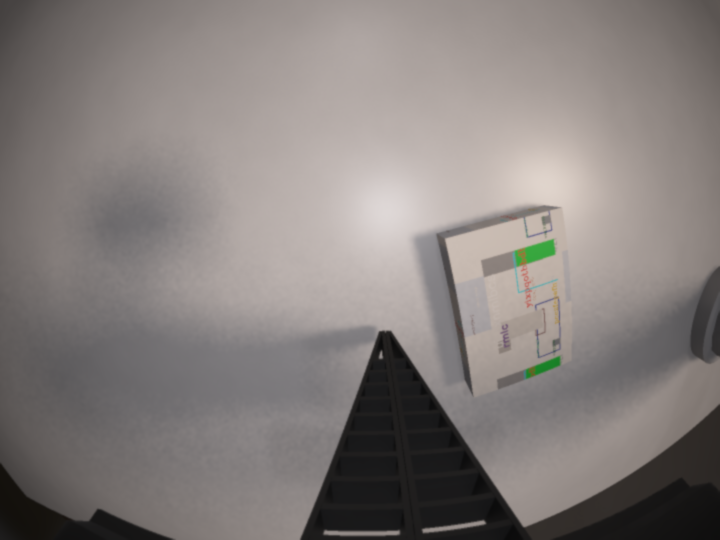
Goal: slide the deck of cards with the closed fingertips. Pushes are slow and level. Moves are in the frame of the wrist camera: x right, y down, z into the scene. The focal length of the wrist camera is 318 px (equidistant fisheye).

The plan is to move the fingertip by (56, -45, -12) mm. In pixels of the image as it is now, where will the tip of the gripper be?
(503, 245)

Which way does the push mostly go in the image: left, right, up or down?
right

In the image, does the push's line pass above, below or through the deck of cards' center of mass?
Above it

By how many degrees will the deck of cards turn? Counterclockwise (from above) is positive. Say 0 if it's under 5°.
-35
